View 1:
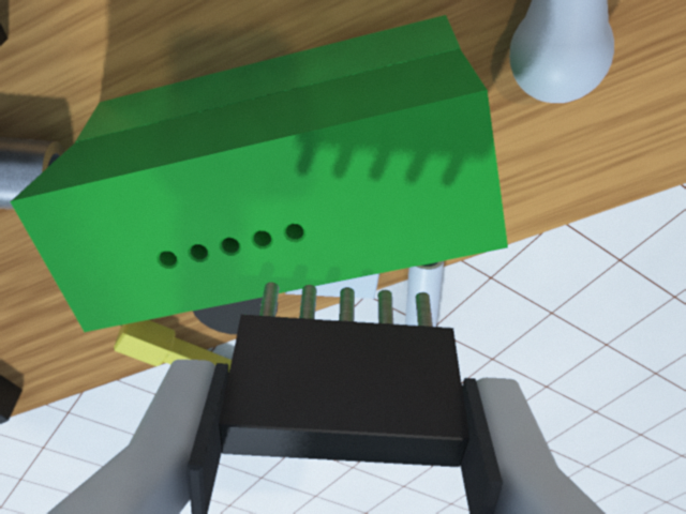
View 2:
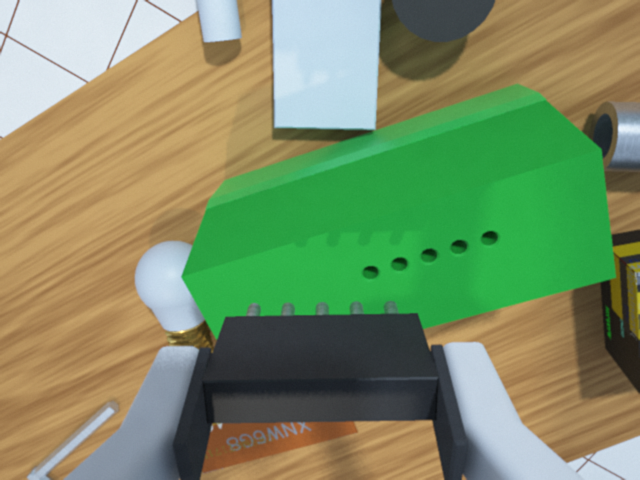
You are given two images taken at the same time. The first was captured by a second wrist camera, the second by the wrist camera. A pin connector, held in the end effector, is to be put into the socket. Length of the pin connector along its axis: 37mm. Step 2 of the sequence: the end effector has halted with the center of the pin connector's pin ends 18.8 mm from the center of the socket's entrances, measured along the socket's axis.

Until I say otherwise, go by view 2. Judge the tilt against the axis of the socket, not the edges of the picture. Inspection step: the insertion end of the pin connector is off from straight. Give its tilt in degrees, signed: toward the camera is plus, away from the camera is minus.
-11°
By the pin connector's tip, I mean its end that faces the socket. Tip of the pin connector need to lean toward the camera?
Yes
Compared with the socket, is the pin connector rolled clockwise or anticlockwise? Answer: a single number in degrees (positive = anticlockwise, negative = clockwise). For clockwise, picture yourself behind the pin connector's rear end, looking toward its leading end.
-18
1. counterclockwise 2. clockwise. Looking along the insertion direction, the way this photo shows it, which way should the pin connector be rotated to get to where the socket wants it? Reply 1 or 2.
1
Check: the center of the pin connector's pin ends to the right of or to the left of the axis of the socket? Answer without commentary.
Left
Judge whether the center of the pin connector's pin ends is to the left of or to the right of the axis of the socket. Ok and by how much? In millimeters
28 mm left
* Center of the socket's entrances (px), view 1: [230, 246]
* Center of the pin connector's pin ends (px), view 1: [347, 292]
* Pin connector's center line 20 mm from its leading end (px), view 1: [345, 367]
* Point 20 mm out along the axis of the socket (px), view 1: [213, 293]
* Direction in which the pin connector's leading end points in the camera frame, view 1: [0.02, -0.66, 0.75]
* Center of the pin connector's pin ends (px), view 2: [322, 307]
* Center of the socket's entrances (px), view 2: [429, 256]
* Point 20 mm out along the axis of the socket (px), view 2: [443, 302]
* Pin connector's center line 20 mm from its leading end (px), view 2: [321, 351]
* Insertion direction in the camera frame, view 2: [0.00, -0.50, 0.86]
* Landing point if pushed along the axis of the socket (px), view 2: [322, 264]
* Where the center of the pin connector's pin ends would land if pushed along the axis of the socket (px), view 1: [348, 248]
